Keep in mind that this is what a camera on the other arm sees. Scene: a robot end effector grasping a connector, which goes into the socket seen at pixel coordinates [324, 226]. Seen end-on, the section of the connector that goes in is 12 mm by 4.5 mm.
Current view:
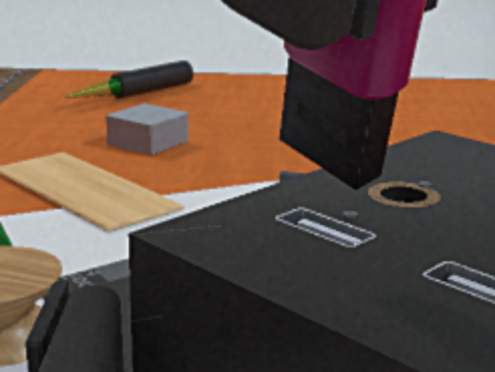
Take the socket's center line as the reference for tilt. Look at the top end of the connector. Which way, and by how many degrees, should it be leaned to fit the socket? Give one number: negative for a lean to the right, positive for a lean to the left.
+5°

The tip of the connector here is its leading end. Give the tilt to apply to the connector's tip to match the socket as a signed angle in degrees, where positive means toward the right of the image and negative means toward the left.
+5°

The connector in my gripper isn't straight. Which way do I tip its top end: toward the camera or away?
Away from the camera.

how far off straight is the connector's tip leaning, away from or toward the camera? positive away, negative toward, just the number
+18°

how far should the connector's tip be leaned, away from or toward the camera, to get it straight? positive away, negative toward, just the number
-18°

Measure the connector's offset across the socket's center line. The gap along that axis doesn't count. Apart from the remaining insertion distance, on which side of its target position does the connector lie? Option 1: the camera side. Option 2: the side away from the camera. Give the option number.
1

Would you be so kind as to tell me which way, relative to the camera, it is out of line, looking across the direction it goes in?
Toward the camera
